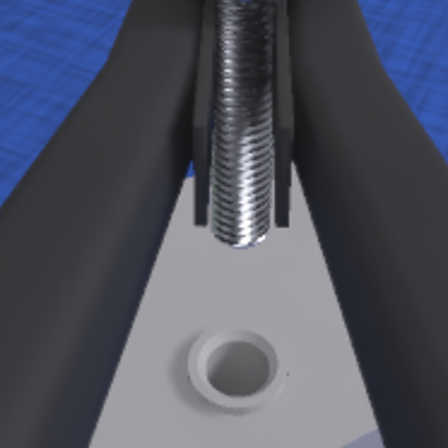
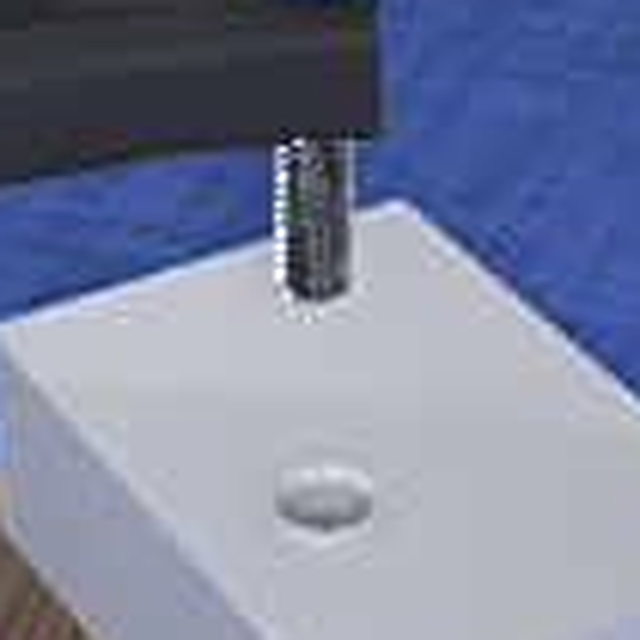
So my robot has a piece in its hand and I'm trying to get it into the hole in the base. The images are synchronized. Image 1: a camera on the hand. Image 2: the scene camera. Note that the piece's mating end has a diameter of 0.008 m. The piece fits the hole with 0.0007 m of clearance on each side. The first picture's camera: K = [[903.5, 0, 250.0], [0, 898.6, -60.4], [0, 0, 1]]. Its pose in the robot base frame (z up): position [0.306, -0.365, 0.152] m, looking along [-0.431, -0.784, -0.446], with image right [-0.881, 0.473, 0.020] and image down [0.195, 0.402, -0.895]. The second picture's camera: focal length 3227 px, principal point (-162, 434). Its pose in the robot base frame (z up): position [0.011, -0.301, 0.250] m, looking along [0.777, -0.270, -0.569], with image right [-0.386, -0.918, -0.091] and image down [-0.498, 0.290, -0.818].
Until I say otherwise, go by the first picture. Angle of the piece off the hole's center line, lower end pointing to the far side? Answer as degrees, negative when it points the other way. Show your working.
If it were straight, the piece would be seen about 46° from end-on
It's seen about 47° from end-on
Its tail end leans 47 - 46 = 1° to the far side, so its lower end points to the near side
Answer: -1
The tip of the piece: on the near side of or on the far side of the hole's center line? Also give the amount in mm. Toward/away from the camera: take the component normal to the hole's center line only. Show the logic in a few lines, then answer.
The first picture: lower end at (239, 227), hole at (237, 362)
The second picture: lower end at (312, 285), hole at (325, 496)
Let g be the gap along the axis, d the offset away from the first picture's camera, and s the offset to the right in the first picture
s ≈ -0.1 mm
In the first picture it looks 16.1 mm out along the axis: 0.62 g + 0.78 d = 16.1
In the second picture it looks 22.2 mm out along the axis: 0.81 g + 0.01 d - 0.59 s = 22.2
Solving: g = 27.3 mm, d = -1.1 mm
Answer: near side, 1.1 mm
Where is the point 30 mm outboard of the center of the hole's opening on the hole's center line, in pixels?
(240, 207)
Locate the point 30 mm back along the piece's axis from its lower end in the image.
(245, 32)
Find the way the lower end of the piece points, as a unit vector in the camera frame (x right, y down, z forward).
[-0.03, 0.90, 0.42]
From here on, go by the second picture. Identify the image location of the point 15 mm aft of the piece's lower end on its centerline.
(315, 162)
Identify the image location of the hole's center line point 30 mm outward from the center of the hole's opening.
(324, 265)
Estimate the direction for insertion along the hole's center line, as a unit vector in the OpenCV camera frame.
[0.09, 0.82, 0.57]
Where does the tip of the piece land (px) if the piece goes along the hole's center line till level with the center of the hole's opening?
(314, 496)
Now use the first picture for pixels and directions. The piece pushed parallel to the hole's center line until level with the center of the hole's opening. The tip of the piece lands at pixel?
(237, 370)
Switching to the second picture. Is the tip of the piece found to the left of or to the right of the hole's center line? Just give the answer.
left
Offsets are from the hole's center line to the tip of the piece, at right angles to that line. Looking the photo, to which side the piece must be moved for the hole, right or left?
Right
